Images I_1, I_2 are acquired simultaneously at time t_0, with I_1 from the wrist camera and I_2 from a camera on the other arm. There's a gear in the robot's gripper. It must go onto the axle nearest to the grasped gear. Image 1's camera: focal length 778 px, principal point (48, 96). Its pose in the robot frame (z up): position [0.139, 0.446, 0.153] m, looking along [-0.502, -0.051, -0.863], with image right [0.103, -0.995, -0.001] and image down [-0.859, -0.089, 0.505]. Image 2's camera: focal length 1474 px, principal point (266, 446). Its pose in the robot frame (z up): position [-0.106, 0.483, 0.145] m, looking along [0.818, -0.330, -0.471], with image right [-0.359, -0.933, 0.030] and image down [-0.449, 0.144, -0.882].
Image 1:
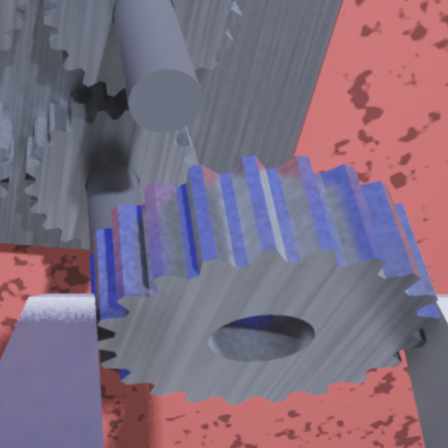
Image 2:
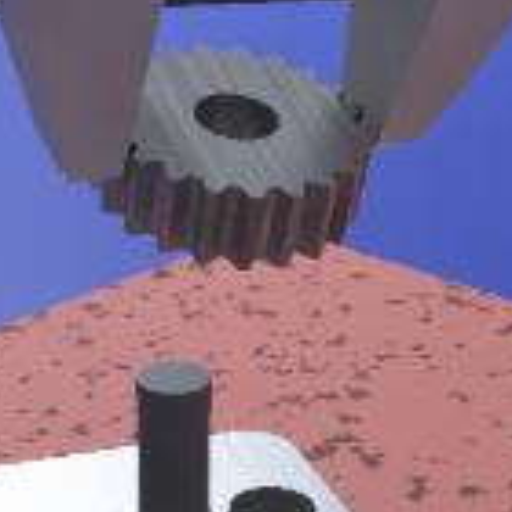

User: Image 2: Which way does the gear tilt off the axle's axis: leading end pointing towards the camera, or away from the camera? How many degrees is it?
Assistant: Away, 15°
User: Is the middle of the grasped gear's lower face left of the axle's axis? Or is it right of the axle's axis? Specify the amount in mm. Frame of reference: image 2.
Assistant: Right, 7.0 mm
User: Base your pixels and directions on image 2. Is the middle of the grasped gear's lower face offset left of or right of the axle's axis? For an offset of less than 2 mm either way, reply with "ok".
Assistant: Right
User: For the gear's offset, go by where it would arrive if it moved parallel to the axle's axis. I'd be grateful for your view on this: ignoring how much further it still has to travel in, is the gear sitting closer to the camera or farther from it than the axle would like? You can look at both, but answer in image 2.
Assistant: closer
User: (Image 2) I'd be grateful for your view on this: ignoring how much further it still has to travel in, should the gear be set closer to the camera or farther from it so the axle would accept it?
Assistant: farther
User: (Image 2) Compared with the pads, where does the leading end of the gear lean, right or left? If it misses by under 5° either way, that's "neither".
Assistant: neither
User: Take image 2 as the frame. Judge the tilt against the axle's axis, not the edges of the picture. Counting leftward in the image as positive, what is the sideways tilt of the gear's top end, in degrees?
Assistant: -7°
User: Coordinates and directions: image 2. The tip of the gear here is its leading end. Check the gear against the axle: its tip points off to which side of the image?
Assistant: Left
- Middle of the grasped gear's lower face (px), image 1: (244, 251)
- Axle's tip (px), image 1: (165, 101)
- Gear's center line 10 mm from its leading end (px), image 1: (259, 328)
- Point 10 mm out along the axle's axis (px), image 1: (174, 138)
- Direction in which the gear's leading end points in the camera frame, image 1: [0.00, -0.73, 0.68]
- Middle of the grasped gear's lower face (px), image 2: (224, 187)
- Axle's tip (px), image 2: (173, 376)
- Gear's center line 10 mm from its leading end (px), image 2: (235, 124)
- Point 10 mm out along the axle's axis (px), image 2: (173, 314)
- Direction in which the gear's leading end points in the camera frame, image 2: [-0.16, 0.72, 0.68]
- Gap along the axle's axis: 29.4 mm
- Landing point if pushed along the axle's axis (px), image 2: (221, 379)
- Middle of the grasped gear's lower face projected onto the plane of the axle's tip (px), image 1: (202, 122)
